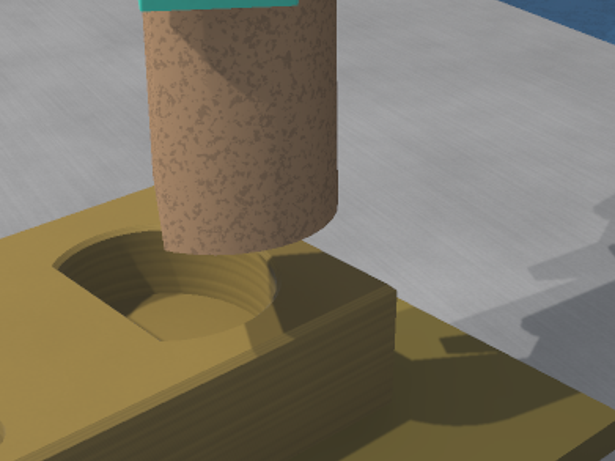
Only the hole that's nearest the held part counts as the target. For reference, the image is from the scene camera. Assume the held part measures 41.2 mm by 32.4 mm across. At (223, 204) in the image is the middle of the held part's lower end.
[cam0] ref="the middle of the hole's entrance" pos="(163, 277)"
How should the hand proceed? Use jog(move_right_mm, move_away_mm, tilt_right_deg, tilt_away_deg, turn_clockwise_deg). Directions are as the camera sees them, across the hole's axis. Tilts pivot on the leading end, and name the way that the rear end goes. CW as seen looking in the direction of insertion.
jog(-11.6, 13.1, 2, -2, -33)
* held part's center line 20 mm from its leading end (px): (218, 99)
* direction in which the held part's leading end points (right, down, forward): [0.05, 0.94, 0.32]
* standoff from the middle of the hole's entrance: 22.0 mm
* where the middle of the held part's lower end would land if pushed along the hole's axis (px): (224, 310)
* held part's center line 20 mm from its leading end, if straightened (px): (221, 101)
